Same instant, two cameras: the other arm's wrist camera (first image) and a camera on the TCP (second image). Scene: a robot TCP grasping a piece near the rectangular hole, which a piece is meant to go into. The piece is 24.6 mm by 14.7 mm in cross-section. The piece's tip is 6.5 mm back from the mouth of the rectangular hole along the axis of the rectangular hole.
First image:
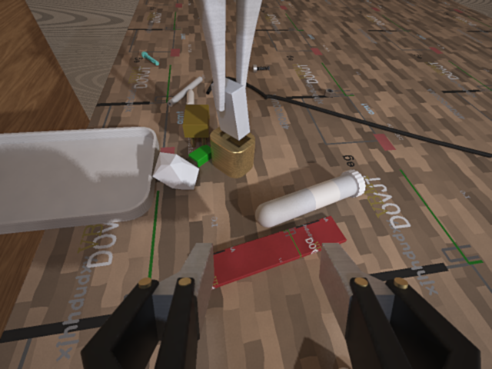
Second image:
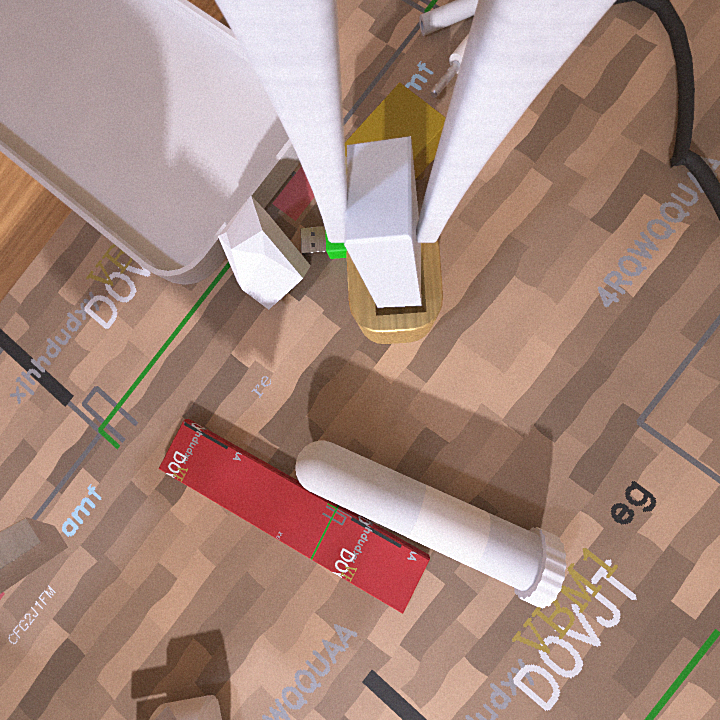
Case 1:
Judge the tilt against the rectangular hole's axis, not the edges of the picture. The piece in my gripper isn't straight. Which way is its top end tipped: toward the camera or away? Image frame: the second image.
Away from the camera.
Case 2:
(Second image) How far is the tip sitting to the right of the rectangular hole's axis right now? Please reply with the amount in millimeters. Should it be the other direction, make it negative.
+0.3
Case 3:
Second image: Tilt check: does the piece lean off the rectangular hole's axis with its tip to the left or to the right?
right
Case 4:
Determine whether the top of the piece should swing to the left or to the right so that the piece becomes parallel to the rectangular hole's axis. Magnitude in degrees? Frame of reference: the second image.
right, 6.1 degrees
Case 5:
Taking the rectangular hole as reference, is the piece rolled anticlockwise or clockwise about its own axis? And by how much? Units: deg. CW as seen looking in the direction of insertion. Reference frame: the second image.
clockwise, 3.3 degrees
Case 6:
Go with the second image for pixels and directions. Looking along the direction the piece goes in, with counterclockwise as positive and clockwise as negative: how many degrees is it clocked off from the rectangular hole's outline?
-3.3°
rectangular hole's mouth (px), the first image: (234, 136)
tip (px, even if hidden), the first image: (235, 131)
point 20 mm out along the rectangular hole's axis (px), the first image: (234, 119)
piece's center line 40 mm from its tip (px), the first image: (228, 93)
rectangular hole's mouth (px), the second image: (398, 275)
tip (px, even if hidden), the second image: (399, 272)
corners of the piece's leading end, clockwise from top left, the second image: (380, 242), (418, 239), (419, 304), (380, 306)
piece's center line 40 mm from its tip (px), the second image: (382, 206)
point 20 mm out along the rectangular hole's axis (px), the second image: (398, 255)
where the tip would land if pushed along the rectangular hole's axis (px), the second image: (399, 278)
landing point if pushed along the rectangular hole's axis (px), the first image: (235, 136)
